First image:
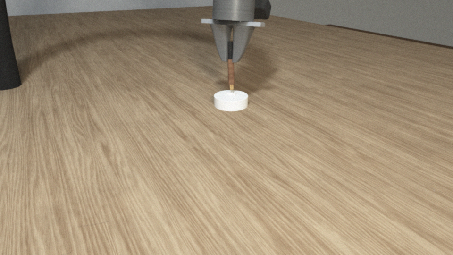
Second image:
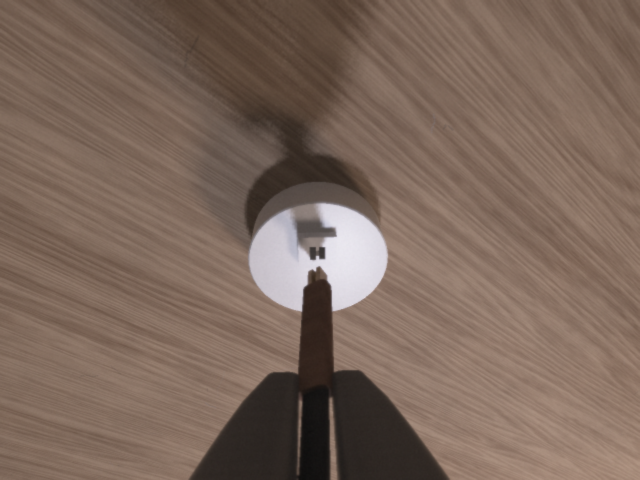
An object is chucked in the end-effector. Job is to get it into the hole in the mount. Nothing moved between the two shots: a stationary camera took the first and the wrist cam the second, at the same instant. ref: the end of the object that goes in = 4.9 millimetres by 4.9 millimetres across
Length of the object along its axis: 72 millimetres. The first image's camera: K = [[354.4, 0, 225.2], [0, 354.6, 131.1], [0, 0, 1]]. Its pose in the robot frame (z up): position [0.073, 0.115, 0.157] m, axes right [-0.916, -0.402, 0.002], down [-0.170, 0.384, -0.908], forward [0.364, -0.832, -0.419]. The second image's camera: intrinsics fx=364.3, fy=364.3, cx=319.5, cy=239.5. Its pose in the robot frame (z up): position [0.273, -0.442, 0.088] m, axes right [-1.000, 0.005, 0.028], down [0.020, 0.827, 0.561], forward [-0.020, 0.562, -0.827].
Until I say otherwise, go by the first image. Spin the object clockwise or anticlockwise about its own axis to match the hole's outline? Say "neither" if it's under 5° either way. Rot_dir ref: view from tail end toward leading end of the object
clockwise

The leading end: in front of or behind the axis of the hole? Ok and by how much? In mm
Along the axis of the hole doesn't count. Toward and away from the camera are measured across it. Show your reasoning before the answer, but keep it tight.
The first image: leading end at (231, 89), hole at (232, 91)
The second image: leading end at (317, 271), hole at (317, 253)
Let g be the gap along the axis, d the offset away from the first image's camera, and s the offset to the right in the first image
s ≈ -1.7 mm
In the first image it looks 3.8 mm out along the axis: 0.95 g + 0.32 d = 3.8
In the second image it looks 6.4 mm out along the axis: 0.59 g - 0.75 d - 0.29 s = 6.4
Solving: g = 5.3 mm, d = -3.7 mm
Answer: 3.7 mm in front

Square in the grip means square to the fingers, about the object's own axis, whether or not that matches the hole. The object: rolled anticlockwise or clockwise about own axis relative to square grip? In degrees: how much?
31° anticlockwise

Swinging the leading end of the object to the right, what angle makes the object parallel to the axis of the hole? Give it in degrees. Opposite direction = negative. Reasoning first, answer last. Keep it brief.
Leading end at (231, 89)
50 mm back along its center line: (230, 56)
If it were straight, that would be at (231, 56)
The difference has a component of 1.3 px to the left
At about 0.68 px/mm, that's 1.3 / 0.68 = 1.9 mm
Its tail end leans asin(1.9 / 50) = 2° that way, so its leading end points to the right
Answer: -2
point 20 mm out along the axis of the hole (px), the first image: (232, 79)
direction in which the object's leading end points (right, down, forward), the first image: [0.04, 0.91, 0.42]
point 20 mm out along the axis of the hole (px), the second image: (318, 291)
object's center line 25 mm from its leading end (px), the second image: (316, 327)
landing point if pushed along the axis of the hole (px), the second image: (317, 262)
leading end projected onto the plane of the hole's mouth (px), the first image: (231, 92)
